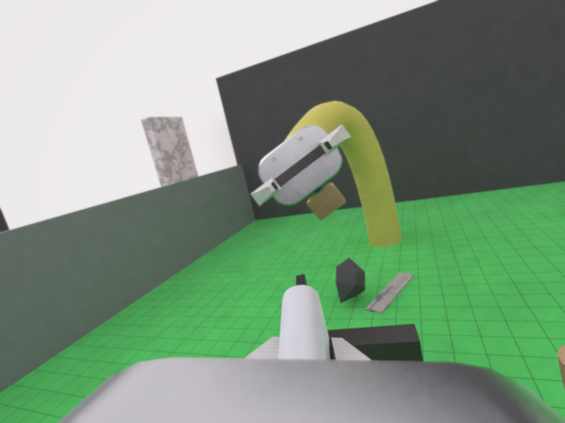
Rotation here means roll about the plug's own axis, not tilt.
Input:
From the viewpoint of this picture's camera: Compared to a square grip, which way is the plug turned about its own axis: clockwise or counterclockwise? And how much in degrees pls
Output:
11.2° counterclockwise
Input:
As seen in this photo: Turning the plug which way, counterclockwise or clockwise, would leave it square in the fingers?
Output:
Clockwise
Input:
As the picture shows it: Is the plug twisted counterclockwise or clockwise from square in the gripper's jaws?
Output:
Counterclockwise
